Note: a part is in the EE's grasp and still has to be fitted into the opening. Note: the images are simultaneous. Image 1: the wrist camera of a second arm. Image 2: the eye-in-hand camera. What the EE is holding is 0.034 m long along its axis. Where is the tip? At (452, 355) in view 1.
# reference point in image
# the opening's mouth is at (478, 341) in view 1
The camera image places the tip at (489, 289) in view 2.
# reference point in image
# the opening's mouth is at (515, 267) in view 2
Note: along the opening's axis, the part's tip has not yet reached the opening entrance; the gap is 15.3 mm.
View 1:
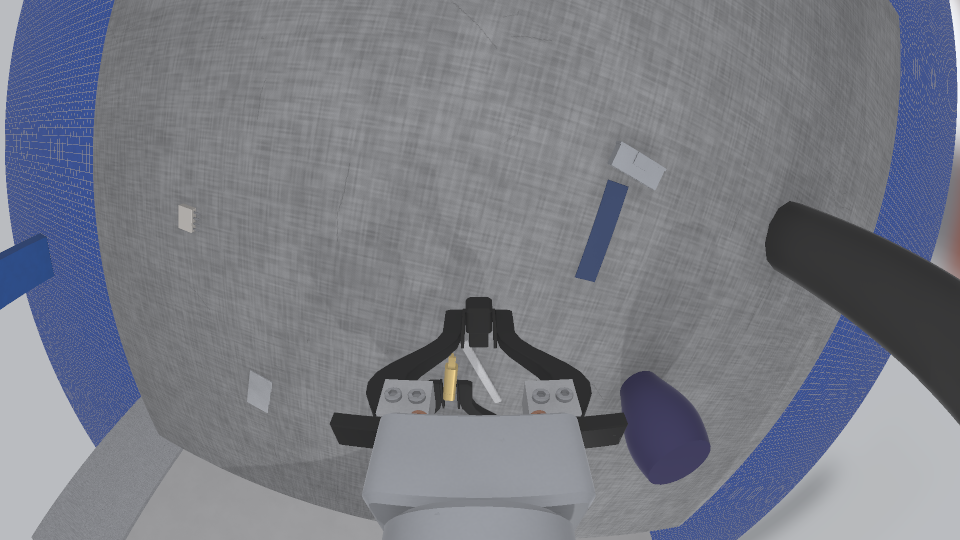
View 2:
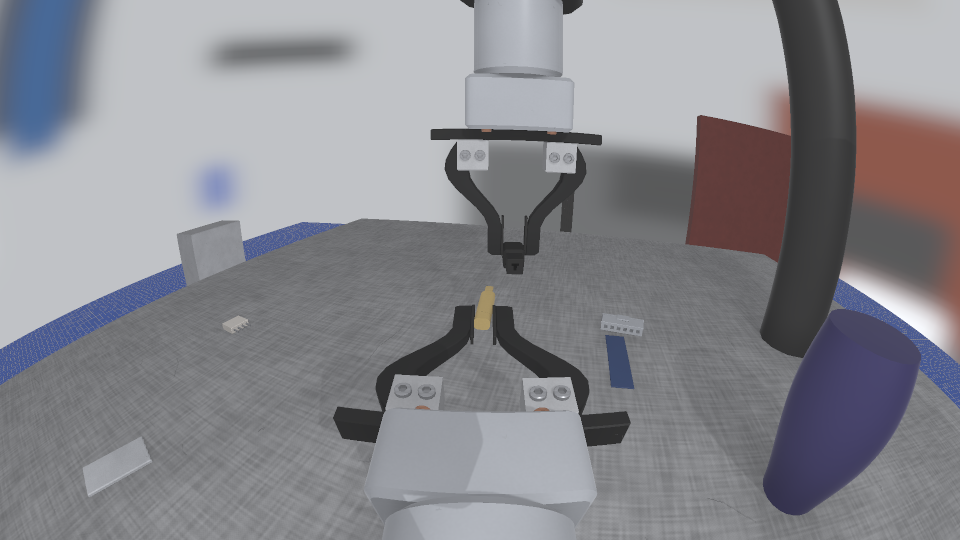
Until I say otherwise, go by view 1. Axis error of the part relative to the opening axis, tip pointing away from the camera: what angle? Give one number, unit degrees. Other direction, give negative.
2
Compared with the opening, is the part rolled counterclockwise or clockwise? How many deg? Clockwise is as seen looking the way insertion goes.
Unclear from this view: probably between 14° clockwise and 23° counterclockwise. I'd look again from closer, or from another side.
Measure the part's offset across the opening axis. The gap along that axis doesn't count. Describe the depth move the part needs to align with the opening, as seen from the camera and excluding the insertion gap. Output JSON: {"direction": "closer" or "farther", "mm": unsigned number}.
{"direction": "closer", "mm": 6.7}
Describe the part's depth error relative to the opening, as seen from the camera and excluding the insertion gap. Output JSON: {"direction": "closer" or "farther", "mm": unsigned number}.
{"direction": "farther", "mm": 6.7}
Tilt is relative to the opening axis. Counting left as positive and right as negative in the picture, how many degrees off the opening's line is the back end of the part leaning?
6°
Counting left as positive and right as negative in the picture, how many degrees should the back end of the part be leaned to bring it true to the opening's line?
-6°
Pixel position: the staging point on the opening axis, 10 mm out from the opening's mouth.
(478, 356)
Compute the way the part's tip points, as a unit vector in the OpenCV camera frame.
[0.11, -0.89, -0.44]
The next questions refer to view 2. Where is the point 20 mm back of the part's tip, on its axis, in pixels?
(485, 308)
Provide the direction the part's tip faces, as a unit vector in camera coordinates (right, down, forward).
[0.13, -0.39, 0.91]
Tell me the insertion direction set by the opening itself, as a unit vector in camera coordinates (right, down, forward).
[0.02, -0.43, 0.90]
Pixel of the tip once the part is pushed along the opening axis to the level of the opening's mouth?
(489, 276)
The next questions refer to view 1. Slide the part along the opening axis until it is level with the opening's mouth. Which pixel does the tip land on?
(451, 334)
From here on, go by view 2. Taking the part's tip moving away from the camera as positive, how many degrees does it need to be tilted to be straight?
-3°
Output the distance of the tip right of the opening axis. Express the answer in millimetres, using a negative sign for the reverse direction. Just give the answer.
-14.9
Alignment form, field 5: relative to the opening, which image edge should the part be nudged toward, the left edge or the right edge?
Right edge
